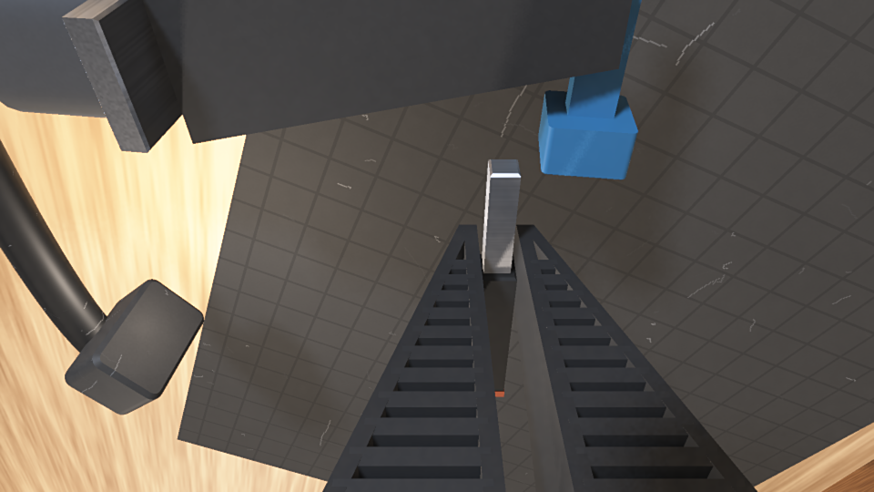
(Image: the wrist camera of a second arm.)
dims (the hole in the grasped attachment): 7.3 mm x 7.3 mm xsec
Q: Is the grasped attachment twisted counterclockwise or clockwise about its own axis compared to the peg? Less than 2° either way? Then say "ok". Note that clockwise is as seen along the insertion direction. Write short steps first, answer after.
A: Across its leading end, its midline runs from (539, 153) to (620, 159)
Matched to the peg, that would run from (539, 155) to (619, 157)
So it's rolled about 5° clockwise
Answer: clockwise
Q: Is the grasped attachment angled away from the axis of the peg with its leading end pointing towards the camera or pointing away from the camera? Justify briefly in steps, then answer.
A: If it were straight, the grasped attachment would be seen about 58° from end-on
It's seen about 61° from end-on
Its back end leans 61 - 58 = 3° away from the camera, so its leading end points towards the camera
Answer: towards
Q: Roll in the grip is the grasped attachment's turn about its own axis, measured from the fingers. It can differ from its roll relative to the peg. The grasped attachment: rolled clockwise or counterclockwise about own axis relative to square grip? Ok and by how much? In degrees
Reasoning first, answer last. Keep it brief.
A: Across its leading end, its midline runs from (539, 153) to (620, 159)
Square in the fingers, that would run from (539, 151) to (620, 160)
So it's rolled about 4° counterclockwise
Answer: counterclockwise, 4°
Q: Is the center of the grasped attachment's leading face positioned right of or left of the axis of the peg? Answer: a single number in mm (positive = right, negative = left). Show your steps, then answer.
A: Leading end at (579, 156), peg at (504, 166)
Gap along the axis ≈ 1.9 mm
Pushed straight on, it lands at (578, 163)
Its miss has a component of 73.0 px right
Scale that way ≈ 4.37 px/mm
Offset = 73.0 / 4.37 = 16.7 mm
Answer: +16.7
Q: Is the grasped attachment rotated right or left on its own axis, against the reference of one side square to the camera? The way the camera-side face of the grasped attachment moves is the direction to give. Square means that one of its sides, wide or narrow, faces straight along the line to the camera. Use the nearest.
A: right
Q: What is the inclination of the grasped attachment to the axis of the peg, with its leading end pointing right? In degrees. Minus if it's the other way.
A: -1
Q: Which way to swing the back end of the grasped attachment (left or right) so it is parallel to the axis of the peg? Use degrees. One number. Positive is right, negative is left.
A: -1
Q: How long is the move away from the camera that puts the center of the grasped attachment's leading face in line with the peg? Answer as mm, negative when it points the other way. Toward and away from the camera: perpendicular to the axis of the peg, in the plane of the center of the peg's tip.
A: -4.8
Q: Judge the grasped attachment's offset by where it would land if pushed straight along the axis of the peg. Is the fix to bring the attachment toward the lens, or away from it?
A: Toward the lens, 4.8 mm.
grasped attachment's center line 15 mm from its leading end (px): (592, 95)
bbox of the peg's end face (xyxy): [490, 159, 518, 173]
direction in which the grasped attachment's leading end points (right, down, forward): [-0.03, 0.78, 0.63]
